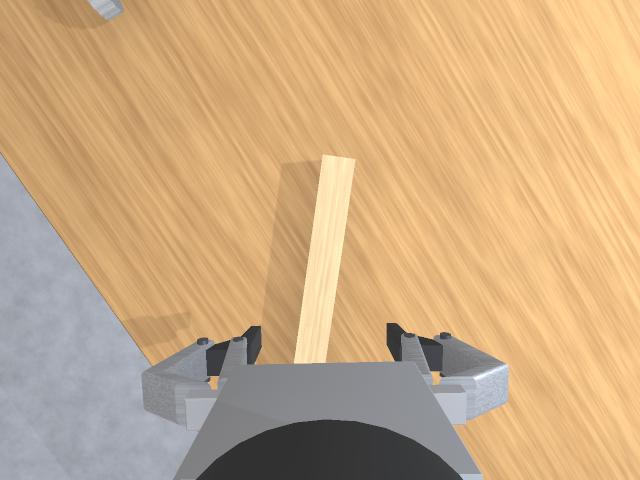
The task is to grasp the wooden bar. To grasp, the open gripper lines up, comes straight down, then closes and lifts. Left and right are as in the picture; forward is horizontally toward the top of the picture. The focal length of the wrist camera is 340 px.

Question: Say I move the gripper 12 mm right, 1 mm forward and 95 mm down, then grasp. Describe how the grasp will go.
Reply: It's held firmly, and lifts cleanly.

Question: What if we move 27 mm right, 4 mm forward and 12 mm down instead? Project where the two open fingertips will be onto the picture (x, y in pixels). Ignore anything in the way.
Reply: [316, 320] and [433, 318]

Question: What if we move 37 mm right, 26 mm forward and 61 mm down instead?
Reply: [331, 264] and [424, 262]
